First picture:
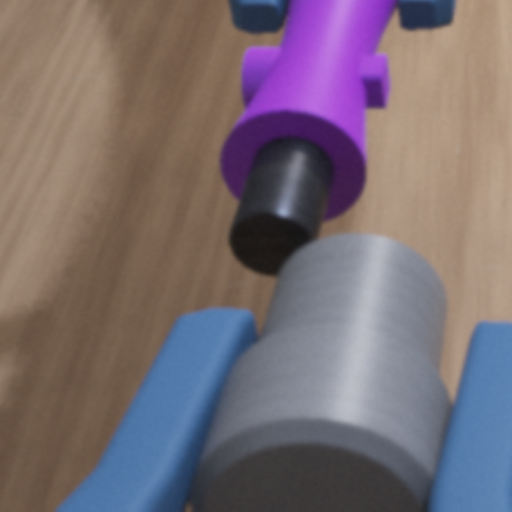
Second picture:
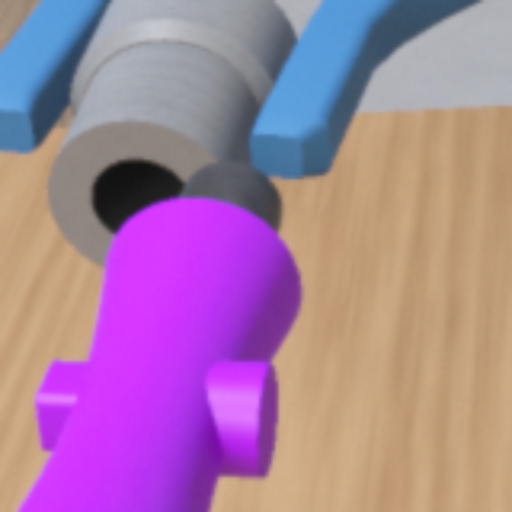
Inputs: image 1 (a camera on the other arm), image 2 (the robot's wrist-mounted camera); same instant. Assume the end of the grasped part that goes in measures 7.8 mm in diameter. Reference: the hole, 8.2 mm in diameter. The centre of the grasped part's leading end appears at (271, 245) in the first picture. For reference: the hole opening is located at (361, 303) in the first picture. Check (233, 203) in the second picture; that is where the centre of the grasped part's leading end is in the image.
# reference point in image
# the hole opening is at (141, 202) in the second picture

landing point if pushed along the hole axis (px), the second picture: (243, 172)
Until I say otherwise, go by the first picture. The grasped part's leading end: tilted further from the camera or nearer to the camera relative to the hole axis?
further
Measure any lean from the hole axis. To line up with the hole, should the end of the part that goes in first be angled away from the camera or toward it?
toward
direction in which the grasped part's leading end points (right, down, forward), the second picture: [0.10, -0.42, 0.90]
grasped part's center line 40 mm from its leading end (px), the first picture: (339, 10)
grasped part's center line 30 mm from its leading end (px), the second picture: (140, 456)
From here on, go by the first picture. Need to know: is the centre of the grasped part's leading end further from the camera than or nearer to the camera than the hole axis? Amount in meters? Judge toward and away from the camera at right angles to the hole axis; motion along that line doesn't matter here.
0.000 m
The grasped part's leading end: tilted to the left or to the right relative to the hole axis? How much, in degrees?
right, 1 degree
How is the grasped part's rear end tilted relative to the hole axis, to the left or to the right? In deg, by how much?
left, 1 degree
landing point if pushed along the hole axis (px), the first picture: (261, 276)
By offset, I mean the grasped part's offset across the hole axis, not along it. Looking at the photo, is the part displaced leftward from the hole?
Yes
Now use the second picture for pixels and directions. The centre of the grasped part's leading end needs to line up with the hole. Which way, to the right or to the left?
left
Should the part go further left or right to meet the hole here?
left
